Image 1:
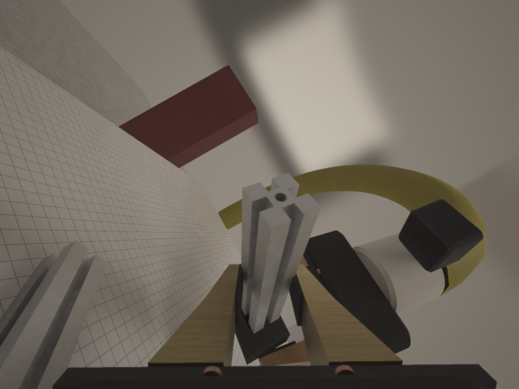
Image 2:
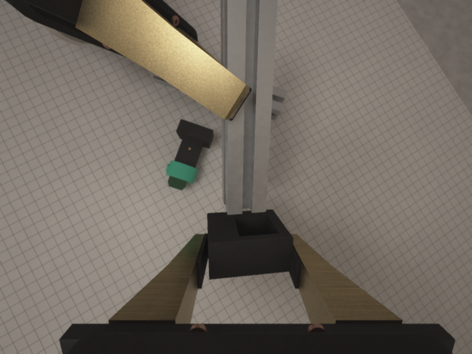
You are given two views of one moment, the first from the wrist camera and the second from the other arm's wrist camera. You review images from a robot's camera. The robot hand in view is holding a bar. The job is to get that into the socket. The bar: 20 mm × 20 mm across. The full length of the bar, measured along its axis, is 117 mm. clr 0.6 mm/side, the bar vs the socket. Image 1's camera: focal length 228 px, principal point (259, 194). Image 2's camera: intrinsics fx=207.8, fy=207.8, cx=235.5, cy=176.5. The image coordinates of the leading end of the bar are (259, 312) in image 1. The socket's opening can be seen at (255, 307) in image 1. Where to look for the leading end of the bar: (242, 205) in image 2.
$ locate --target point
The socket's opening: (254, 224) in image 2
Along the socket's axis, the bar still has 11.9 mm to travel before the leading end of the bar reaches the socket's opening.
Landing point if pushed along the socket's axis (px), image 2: (242, 224)
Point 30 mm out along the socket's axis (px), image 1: (258, 292)
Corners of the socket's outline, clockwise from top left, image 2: (233, 217), (267, 215), (278, 233), (239, 236)
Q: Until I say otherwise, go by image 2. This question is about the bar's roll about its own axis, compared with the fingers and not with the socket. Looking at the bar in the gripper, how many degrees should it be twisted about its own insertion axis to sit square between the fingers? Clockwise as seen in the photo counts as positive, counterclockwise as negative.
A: 29°
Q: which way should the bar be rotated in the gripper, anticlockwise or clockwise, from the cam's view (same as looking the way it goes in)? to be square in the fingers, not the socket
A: clockwise
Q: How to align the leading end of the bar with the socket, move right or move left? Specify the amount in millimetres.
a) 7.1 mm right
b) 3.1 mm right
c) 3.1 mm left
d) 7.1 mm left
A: a
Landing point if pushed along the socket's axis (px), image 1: (258, 317)
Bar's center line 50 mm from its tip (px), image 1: (265, 281)
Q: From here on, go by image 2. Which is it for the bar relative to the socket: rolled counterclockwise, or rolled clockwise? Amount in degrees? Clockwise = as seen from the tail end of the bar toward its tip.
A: Counterclockwise, 3°
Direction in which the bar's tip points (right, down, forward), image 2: [-0.01, 0.96, 0.29]
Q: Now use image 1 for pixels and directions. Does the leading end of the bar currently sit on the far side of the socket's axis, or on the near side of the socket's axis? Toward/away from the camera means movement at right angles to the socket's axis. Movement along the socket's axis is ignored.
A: Near side
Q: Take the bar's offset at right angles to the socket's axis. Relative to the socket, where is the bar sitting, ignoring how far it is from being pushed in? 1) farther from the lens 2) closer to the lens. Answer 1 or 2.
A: 2
